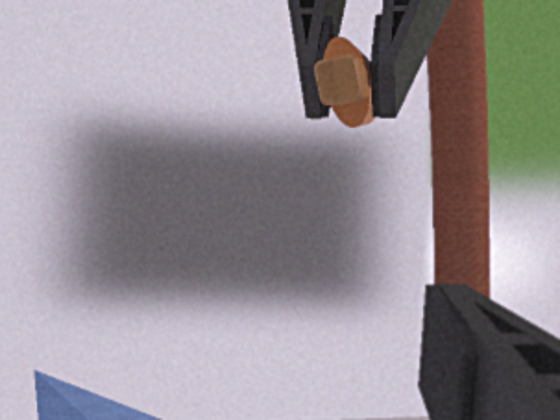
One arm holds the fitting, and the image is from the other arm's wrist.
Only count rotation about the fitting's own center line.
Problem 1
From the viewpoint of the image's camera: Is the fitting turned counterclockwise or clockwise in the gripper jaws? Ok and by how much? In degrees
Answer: 11° counterclockwise
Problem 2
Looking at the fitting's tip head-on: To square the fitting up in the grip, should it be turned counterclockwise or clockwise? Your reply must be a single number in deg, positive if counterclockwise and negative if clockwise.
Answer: -11
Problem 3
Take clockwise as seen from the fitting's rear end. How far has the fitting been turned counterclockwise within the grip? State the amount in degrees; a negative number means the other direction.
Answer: -11
